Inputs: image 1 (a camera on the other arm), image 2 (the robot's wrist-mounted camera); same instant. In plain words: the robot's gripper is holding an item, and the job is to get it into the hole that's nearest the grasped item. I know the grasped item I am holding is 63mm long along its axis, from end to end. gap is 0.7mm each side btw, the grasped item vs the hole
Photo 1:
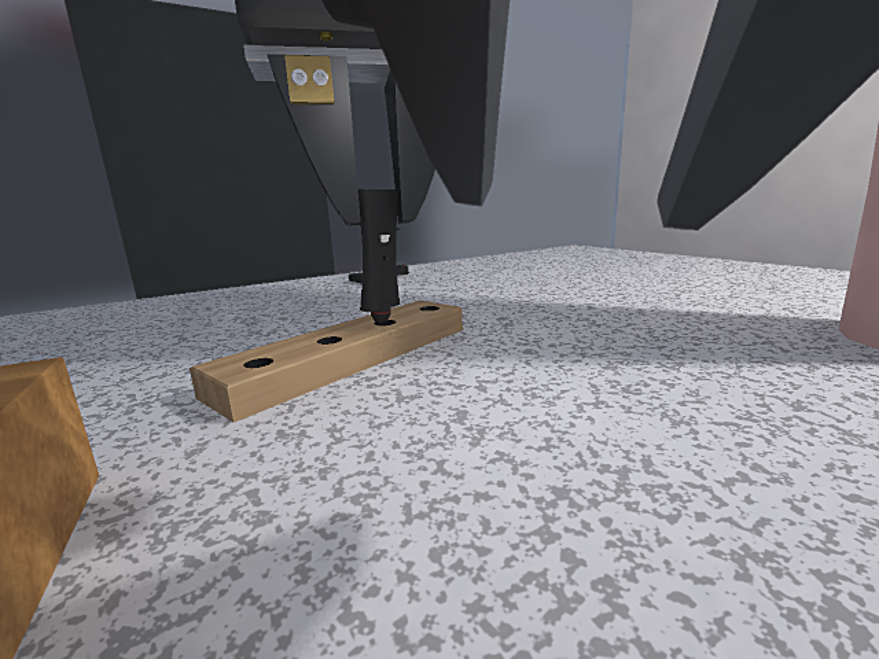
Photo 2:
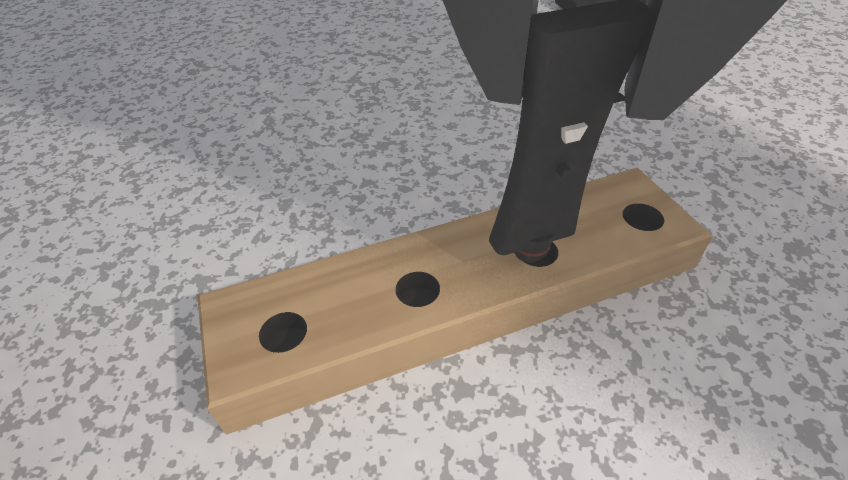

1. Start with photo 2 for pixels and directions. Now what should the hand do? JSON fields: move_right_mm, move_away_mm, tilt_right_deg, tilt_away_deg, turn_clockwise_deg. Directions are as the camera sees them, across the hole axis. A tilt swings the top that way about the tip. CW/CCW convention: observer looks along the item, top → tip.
{"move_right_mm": 2.3, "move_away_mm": 3.6, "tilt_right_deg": -3, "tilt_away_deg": 1, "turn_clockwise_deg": 0}

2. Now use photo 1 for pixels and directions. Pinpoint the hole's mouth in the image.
[385, 322]

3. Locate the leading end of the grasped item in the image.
[380, 320]

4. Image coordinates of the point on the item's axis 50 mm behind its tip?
[379, 218]

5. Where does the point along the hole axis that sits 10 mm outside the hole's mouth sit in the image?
[383, 303]

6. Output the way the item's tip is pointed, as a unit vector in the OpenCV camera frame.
[-0.02, 0.95, 0.30]

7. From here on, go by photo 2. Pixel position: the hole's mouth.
[536, 250]

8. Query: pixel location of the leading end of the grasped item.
[527, 252]

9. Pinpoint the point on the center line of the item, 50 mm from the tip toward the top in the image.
[574, 82]

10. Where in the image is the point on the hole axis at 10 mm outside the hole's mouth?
[542, 224]

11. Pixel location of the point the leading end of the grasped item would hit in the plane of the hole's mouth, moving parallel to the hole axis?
[526, 258]

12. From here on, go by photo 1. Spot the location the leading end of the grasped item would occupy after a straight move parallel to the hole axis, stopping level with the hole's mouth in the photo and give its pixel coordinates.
[381, 325]
